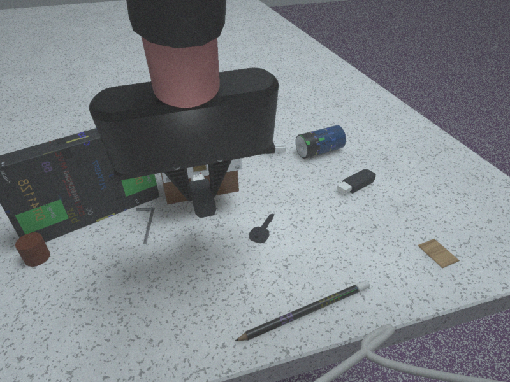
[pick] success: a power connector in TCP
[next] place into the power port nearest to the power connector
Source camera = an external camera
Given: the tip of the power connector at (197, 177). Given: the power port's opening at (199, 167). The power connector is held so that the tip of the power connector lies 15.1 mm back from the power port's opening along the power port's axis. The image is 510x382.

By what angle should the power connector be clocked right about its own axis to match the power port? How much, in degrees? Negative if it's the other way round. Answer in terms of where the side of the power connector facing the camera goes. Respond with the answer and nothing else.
1
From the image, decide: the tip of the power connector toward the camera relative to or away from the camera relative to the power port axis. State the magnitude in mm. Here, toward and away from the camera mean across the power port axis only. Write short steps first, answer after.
Tip at (197, 177), power port at (199, 167)
Gap along the axis ≈ 15.1 mm
Pushed straight in, it lands at (195, 169)
Its miss has a component of 0.9 px away from the camera
Scale that way ≈ 0.83 px/mm
Offset = 0.9 / 0.83 = 1.1 mm
Answer: Away, 1.1 mm
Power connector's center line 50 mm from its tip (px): (205, 210)
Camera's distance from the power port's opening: 38.6 cm
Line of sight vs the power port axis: 34°
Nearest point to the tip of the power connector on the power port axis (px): (202, 175)
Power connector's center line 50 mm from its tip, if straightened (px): (205, 210)
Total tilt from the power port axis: 0°
